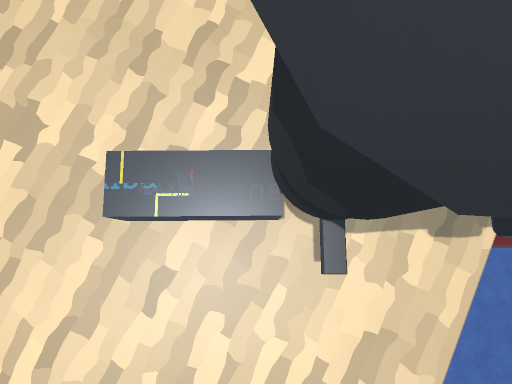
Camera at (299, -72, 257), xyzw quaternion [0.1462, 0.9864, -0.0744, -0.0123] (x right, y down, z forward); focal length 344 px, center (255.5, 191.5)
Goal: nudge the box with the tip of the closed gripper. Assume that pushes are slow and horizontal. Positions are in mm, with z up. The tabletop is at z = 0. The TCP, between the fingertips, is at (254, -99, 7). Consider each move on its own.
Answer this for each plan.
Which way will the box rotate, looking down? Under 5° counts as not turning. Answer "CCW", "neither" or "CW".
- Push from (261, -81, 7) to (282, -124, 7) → CCW
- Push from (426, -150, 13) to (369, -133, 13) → neither
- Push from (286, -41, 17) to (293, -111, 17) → CCW
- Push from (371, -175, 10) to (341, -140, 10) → CCW
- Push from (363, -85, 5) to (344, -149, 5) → CW
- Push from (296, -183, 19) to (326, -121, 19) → neither
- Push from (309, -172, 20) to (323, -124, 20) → neither
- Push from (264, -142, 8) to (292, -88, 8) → CW
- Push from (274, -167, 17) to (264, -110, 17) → CW
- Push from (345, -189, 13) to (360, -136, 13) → CCW
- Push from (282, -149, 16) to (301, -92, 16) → CW
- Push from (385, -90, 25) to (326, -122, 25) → CW
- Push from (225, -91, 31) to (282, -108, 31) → neither
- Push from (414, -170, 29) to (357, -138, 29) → neither
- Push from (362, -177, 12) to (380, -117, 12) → CCW
